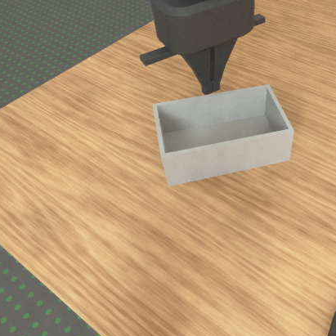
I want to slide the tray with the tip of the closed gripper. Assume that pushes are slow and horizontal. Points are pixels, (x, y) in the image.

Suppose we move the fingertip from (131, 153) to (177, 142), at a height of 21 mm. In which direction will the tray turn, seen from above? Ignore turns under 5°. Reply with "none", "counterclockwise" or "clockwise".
none
